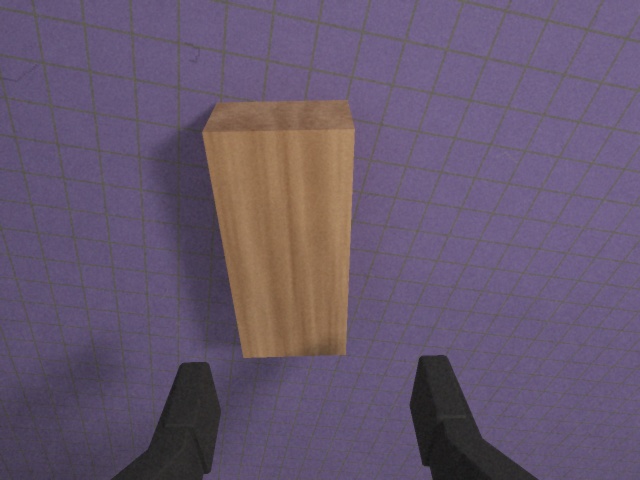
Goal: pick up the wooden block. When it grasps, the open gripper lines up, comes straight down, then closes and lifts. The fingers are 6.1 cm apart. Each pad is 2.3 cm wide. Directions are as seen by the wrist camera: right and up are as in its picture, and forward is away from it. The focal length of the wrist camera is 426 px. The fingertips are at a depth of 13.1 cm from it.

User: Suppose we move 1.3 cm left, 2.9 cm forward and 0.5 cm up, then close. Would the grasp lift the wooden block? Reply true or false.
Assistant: false

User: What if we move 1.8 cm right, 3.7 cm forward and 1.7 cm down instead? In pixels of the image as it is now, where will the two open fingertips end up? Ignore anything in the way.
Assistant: (283, 398) and (437, 394)

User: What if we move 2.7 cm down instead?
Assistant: (215, 474) and (413, 468)
